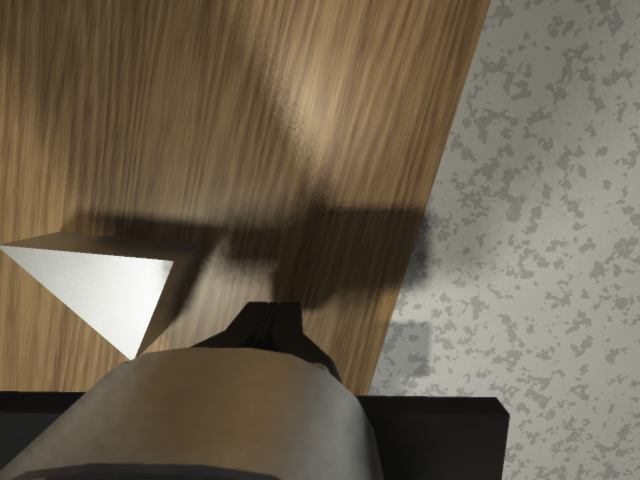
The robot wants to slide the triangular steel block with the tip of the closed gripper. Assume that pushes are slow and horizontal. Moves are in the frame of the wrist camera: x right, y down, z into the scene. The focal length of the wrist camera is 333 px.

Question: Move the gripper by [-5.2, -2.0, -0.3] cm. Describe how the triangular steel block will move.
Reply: It slides, and turns counterclockwise by about 30° (seen from above).

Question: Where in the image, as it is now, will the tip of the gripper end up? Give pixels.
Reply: [131, 270]

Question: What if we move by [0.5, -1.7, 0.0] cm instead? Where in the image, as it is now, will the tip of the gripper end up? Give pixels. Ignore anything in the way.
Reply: [287, 277]

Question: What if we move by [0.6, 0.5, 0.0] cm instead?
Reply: [291, 335]

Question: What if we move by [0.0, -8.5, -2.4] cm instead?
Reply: [263, 62]

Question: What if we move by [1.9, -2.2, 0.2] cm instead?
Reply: [325, 263]

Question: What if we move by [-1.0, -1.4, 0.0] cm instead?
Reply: [247, 283]

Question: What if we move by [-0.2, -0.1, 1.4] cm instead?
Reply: [273, 310]
